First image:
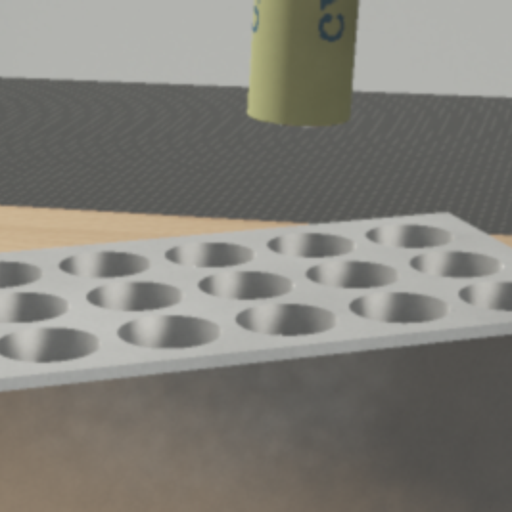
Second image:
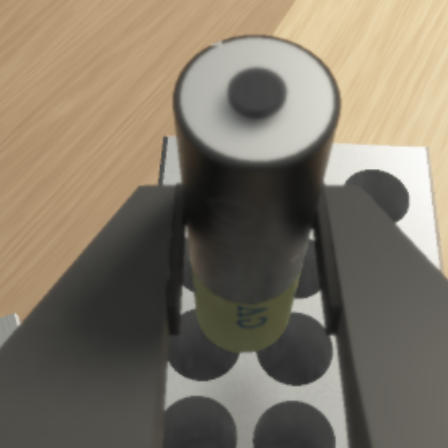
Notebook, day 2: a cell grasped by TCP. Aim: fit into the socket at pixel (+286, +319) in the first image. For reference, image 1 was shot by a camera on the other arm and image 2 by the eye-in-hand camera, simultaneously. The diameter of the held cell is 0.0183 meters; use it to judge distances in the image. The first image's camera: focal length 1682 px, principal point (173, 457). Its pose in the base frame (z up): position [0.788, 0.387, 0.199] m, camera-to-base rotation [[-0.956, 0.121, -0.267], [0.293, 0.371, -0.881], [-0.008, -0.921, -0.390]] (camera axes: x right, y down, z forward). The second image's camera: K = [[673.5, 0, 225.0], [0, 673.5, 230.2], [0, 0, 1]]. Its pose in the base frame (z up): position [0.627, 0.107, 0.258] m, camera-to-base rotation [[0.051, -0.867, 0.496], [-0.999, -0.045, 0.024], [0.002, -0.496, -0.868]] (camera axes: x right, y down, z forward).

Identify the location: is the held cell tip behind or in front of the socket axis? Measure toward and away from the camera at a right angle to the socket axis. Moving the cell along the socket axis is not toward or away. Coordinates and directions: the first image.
Behind
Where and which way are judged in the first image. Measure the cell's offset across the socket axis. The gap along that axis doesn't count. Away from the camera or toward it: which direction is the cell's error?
Away from the camera.
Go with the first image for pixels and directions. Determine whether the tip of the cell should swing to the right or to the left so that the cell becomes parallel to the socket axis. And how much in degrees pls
Right, 3°
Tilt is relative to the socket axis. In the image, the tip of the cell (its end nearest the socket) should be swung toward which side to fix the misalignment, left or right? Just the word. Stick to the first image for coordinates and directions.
right
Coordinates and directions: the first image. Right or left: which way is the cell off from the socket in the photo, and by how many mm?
Right, 1.4 mm
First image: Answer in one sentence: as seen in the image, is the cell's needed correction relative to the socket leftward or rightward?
Its needed correction is leftward.
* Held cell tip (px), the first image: (298, 117)
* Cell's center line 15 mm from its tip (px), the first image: (304, 32)
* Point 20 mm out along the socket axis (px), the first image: (289, 211)
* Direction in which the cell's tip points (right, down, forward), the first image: [-0.04, 0.93, 0.38]
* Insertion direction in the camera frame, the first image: [0.01, 0.92, 0.39]
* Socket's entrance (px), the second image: (202, 343)
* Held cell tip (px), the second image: (243, 307)
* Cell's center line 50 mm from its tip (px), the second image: (252, 170)
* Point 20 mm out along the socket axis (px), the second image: (200, 311)
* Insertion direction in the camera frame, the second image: [0.00, 0.50, 0.87]
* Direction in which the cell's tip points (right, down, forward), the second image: [0.00, 0.45, 0.89]
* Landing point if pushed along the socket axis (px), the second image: (239, 365)
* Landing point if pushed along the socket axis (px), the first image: (294, 302)
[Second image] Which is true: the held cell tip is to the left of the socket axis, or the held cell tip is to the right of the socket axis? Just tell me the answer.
Right
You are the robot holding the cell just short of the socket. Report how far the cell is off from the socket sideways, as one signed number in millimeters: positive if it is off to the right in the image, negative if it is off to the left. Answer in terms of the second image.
+8.8 mm
